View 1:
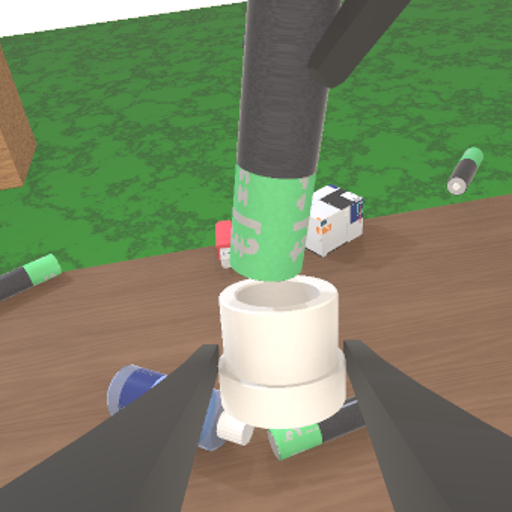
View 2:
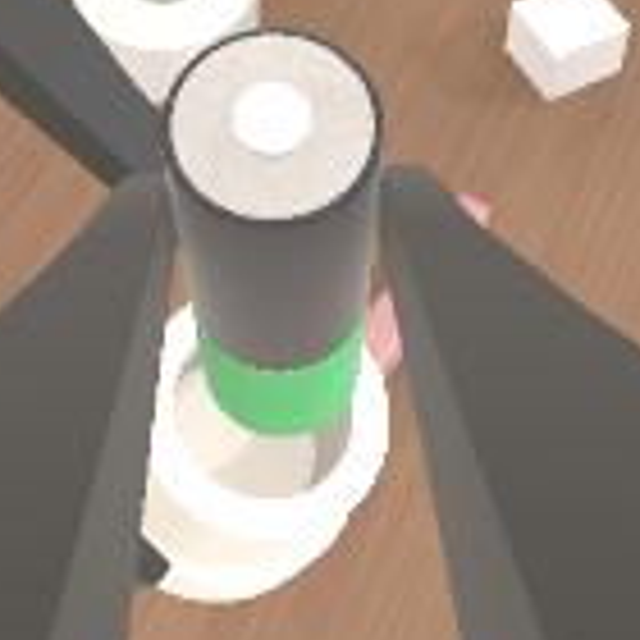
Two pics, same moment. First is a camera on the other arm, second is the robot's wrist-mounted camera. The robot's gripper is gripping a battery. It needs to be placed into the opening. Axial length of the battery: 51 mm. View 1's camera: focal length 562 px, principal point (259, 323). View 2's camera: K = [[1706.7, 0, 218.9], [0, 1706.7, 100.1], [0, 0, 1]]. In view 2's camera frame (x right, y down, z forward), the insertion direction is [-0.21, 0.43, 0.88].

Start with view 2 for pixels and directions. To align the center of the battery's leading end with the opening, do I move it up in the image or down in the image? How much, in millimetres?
Down, 3 mm
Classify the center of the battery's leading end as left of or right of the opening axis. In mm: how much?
0 mm
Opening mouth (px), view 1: (277, 291)
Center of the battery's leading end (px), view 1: (265, 264)
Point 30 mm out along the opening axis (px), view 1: (269, 135)
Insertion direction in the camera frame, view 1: [0.06, 0.93, 0.37]
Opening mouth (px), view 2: (265, 407)
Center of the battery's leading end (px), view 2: (281, 360)
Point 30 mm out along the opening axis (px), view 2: (357, 301)
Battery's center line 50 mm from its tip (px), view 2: (272, 124)
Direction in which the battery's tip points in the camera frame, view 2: [0.05, 0.44, 0.90]
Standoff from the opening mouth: 6 mm
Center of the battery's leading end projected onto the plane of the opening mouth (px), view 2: (265, 379)
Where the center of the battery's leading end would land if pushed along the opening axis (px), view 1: (267, 294)
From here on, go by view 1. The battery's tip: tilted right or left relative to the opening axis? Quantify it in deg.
Left, 9 degrees
